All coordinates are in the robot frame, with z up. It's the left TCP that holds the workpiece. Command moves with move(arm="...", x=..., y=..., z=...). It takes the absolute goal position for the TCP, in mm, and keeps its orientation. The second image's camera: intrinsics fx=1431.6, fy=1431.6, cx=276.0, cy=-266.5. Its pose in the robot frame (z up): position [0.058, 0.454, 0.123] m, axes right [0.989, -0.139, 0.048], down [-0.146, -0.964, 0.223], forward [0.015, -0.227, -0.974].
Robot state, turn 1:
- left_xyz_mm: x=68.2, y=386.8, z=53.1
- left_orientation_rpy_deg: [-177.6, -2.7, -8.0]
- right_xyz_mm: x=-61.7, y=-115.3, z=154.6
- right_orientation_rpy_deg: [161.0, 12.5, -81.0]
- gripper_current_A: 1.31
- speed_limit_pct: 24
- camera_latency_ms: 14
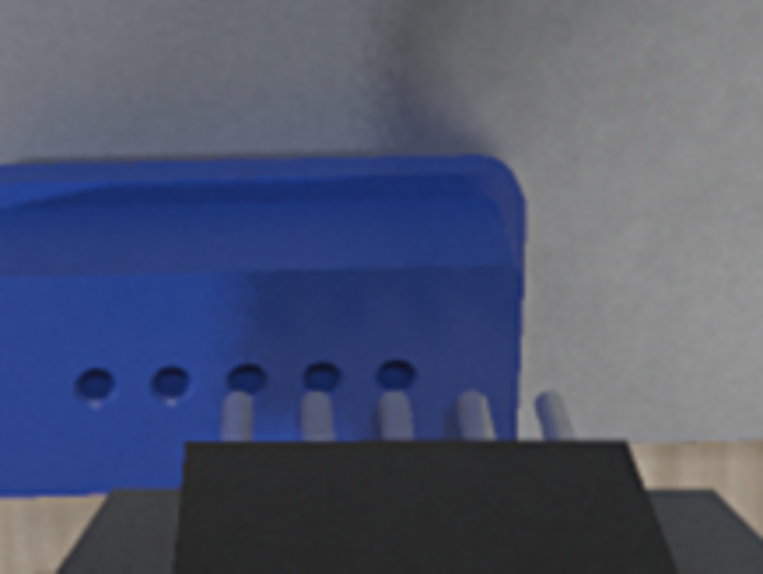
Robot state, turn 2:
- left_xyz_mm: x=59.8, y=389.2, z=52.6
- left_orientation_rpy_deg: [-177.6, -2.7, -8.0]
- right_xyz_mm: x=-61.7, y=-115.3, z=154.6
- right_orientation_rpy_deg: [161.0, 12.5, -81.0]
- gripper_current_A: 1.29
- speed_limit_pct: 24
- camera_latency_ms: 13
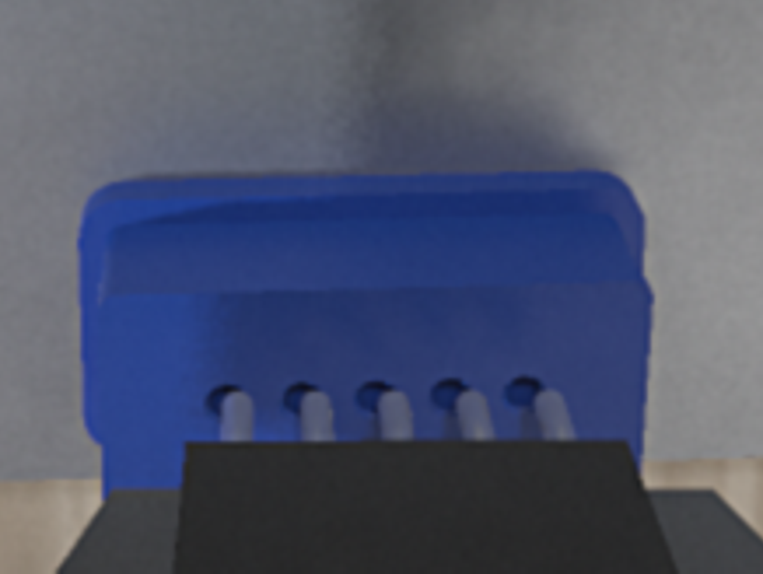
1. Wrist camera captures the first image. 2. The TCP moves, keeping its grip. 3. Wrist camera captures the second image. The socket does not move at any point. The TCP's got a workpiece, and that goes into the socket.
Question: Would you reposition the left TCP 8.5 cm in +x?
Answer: move(arm="left", x=144.8, y=389.2, z=52.6)

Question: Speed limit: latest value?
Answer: 24%

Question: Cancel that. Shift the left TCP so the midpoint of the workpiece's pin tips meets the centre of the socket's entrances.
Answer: move(arm="left", x=58.8, y=387.1, z=49.2)
